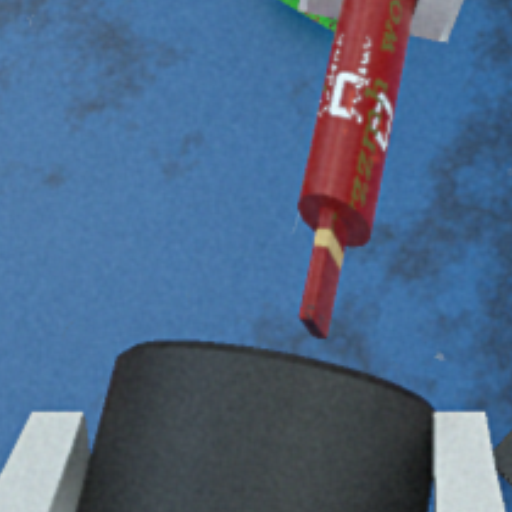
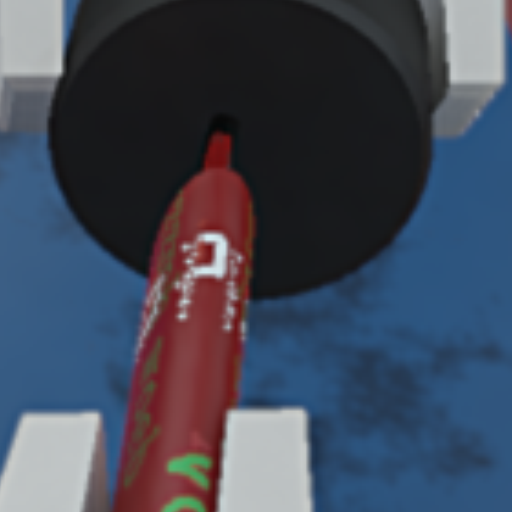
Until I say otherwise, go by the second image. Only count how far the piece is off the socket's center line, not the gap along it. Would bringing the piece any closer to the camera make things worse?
Yes

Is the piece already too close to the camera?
Yes

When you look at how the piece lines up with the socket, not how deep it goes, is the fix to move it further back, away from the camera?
Yes
